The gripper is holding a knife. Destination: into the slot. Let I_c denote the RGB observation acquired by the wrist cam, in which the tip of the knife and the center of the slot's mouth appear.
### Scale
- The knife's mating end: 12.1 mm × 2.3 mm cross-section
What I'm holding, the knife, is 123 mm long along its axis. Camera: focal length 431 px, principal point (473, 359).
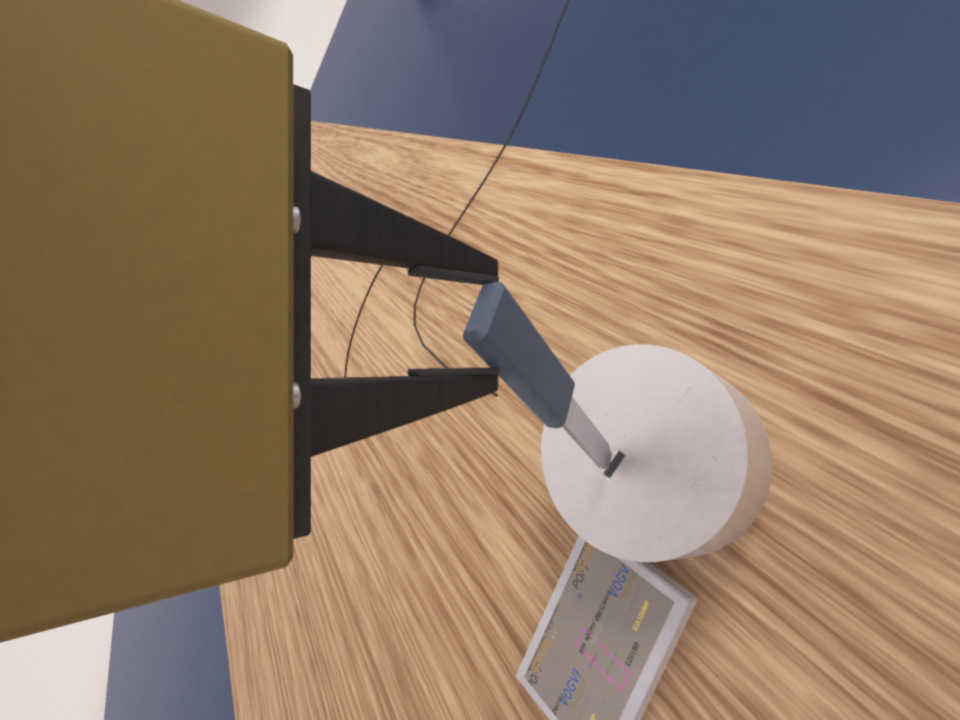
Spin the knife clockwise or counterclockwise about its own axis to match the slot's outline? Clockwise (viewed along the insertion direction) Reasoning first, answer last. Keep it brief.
Across its tip, its midline runs from (607, 469) to (610, 455)
Matched to the slot, that would run from (603, 467) to (614, 456)
So it's rolled about 32° counterclockwise
So: Clockwise

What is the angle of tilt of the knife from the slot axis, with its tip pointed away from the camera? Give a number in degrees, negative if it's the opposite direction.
9

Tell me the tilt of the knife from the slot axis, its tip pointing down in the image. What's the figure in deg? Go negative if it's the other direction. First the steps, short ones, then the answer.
Tip at (609, 462)
50 mm back along its center line: (571, 417)
If it were straight, that would be at (546, 450)
The difference has a component of 37.3 px up in the image
At about 2.53 px/mm, that's 37.3 / 2.53 = 14.7 mm
Its rear end leans asin(14.7 / 50) = 17° that way, so its tip points down in the image
So: 17

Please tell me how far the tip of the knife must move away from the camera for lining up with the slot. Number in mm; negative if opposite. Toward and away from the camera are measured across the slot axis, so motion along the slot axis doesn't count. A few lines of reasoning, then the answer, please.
Tip at (609, 462), slot at (613, 464)
Gap along the axis ≈ 1.3 mm
Pushed straight in, it lands at (610, 462)
Its miss has a component of 3.1 px away from the camera
Scale that way ≈ 1.96 px/mm
Offset = 3.1 / 1.96 = 1.6 mm
So: -1.6

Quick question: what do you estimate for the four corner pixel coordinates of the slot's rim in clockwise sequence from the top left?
(618, 450), (624, 455), (608, 478), (602, 473)

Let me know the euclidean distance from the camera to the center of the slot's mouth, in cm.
22.1 cm

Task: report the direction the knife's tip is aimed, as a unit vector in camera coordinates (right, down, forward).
[0.51, 0.52, 0.68]

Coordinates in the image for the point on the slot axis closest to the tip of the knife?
(612, 464)
